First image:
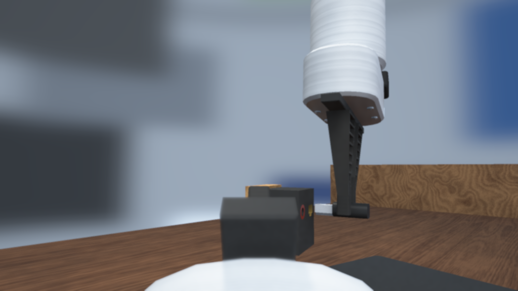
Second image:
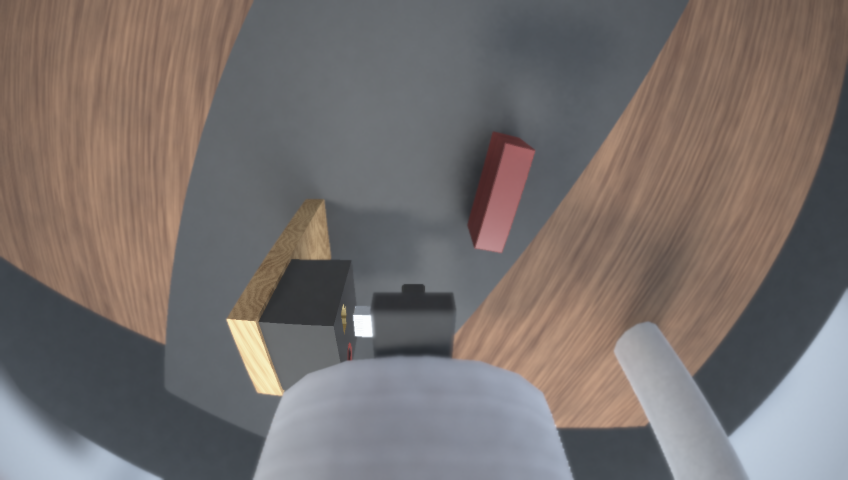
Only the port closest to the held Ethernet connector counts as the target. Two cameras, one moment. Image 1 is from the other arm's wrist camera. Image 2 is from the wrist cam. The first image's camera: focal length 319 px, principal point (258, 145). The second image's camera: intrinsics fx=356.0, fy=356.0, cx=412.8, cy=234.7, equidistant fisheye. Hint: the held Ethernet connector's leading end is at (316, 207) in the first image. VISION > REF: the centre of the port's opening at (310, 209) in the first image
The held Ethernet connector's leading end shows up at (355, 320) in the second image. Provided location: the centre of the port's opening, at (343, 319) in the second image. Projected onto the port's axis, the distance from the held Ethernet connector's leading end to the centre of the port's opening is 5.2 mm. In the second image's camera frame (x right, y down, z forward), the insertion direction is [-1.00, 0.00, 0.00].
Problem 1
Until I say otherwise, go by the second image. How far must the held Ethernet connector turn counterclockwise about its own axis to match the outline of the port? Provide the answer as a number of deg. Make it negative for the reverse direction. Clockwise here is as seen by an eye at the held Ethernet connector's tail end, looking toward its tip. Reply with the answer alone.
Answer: 3
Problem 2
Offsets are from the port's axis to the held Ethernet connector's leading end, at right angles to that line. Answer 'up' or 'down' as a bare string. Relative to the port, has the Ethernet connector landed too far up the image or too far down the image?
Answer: down
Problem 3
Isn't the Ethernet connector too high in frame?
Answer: No
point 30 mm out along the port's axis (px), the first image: (346, 211)
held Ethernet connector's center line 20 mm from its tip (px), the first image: (340, 209)
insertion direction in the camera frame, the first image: [-0.91, 0.02, 0.42]
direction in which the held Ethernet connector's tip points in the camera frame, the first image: [-0.90, 0.02, 0.44]
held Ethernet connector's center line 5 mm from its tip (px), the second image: (366, 321)
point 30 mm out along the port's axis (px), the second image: (412, 320)
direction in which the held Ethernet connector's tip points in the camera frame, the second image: [-1.00, -0.02, -0.01]
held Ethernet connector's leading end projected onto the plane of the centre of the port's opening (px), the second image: (343, 320)
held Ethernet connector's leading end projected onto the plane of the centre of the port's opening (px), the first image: (310, 207)
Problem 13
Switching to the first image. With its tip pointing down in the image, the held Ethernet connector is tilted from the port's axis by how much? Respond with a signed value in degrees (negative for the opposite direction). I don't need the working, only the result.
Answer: 0
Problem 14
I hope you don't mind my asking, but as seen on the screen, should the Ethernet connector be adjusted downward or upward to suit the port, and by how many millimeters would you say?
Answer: Downward, 1.2 mm
